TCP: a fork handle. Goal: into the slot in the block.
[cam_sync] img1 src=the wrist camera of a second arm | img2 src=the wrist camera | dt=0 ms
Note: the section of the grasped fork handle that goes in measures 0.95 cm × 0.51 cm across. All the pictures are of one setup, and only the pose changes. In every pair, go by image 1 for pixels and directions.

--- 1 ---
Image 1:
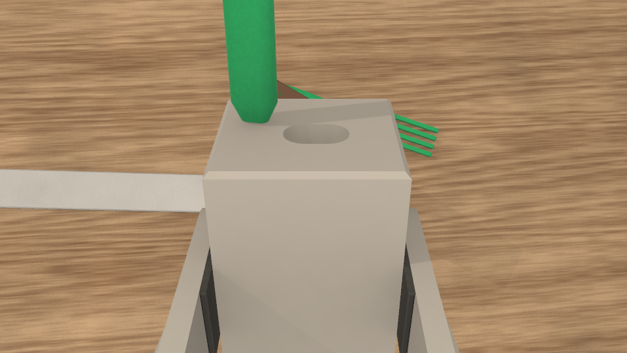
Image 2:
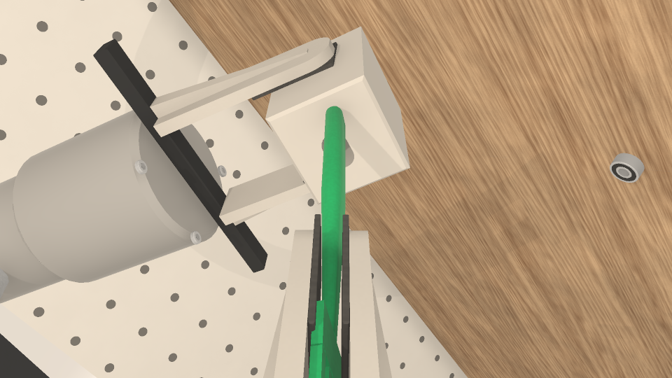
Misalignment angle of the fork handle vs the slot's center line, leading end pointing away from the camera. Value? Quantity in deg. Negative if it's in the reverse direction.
0
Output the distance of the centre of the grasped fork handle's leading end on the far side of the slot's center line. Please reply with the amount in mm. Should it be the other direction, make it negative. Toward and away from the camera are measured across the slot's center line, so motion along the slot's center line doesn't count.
6
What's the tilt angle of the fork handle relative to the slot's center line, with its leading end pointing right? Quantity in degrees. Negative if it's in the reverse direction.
0
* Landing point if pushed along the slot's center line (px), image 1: (255, 121)
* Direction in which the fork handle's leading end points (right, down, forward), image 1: [0.00, 0.86, 0.51]

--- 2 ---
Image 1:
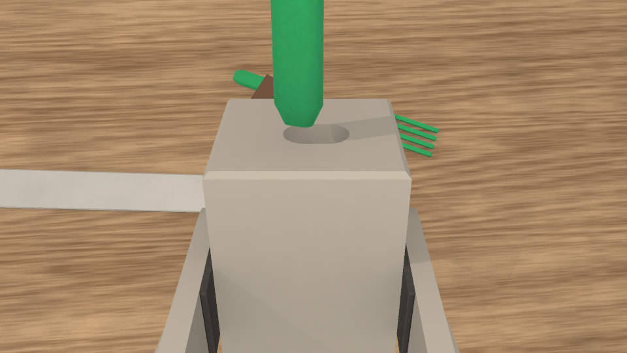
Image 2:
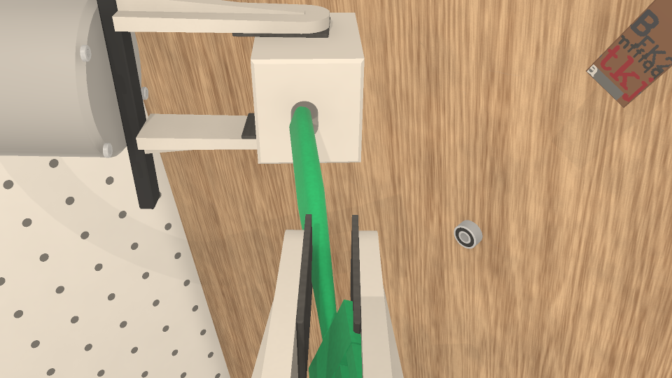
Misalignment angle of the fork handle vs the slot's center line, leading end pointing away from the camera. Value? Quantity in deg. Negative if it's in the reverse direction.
-4
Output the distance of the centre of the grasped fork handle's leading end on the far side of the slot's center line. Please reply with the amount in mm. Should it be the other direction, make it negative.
-2
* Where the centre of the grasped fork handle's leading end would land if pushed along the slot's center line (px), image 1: (299, 137)
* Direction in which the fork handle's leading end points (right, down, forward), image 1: [0.00, 0.89, 0.45]

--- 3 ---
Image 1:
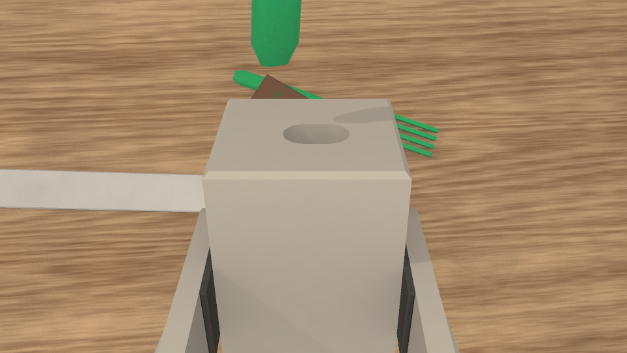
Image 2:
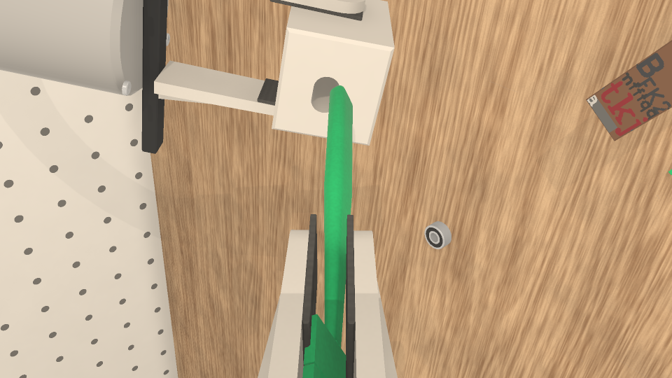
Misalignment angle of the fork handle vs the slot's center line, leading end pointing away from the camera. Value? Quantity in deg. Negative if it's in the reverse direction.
0
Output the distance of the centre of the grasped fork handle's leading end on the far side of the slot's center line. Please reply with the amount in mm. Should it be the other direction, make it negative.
4
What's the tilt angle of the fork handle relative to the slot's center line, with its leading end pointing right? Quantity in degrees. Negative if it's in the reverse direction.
-4
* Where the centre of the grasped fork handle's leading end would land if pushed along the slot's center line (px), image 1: (276, 124)
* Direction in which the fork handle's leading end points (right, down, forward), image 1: [-0.08, 0.86, 0.51]

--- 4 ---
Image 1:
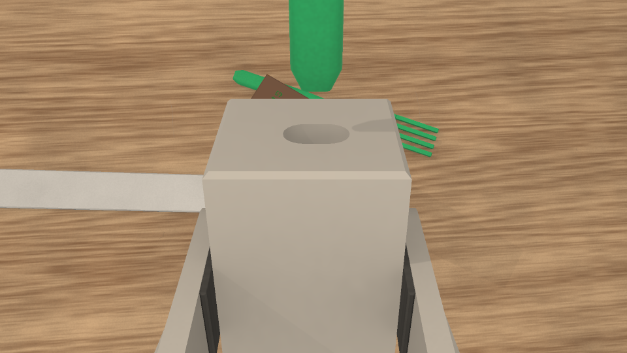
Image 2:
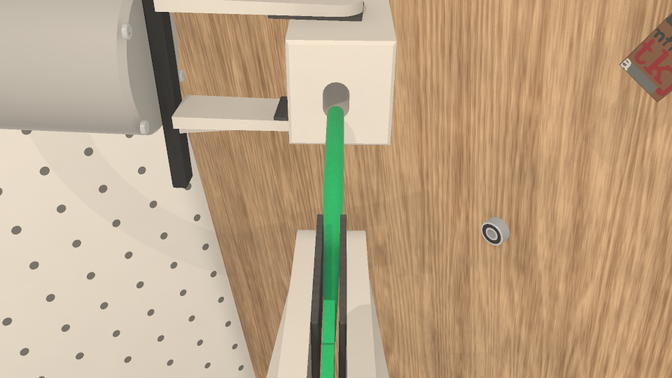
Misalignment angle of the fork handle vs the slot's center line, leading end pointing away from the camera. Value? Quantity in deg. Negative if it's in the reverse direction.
0
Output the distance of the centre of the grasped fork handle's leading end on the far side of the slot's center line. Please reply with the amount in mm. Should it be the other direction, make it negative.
0
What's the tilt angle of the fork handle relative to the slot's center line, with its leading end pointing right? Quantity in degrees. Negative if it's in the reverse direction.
0
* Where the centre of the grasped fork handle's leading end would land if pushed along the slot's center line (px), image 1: (316, 133)
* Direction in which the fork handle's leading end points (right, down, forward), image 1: [0.00, 0.86, 0.51]

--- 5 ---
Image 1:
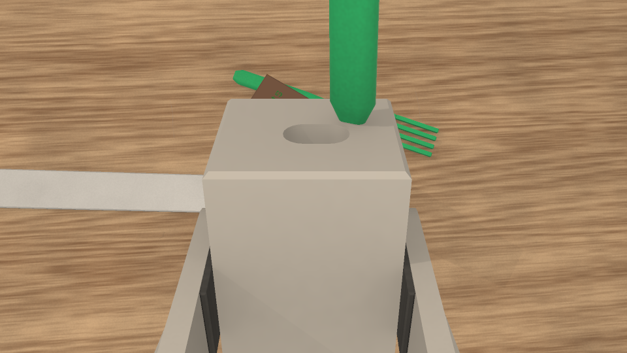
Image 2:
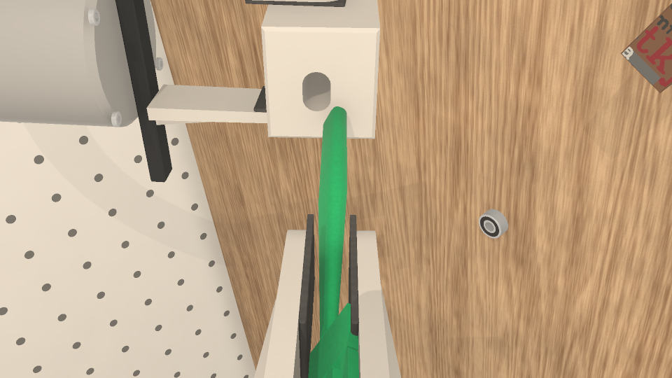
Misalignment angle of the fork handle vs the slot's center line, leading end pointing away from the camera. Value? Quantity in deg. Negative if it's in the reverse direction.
0
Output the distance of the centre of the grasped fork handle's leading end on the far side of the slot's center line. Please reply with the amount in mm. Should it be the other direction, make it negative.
6
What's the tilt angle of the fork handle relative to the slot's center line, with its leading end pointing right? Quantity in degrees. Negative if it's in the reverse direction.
1
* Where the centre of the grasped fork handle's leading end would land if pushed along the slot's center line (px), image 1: (352, 121)
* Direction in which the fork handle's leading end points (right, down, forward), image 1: [0.02, 0.86, 0.51]

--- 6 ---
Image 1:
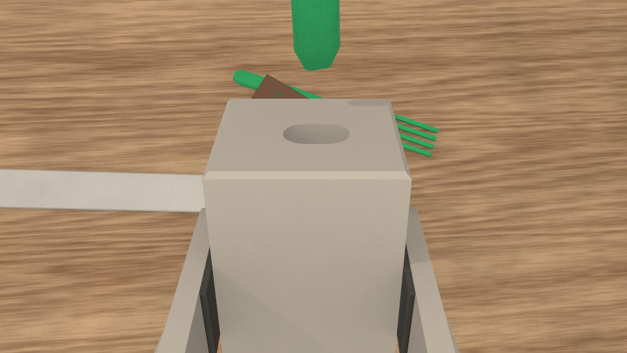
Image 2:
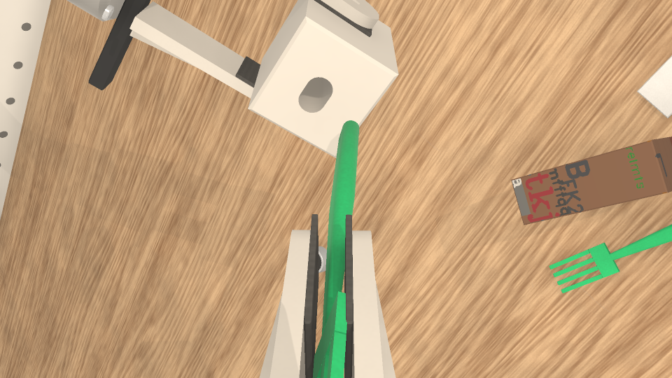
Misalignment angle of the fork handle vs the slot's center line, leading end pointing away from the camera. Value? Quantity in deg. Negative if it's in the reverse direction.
5
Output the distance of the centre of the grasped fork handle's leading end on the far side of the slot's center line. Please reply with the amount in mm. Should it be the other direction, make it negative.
13
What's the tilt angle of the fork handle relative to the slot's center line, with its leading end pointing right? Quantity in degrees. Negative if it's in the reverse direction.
2
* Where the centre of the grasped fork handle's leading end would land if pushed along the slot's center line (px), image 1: (317, 106)
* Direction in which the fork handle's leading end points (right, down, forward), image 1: [0.04, 0.81, 0.58]
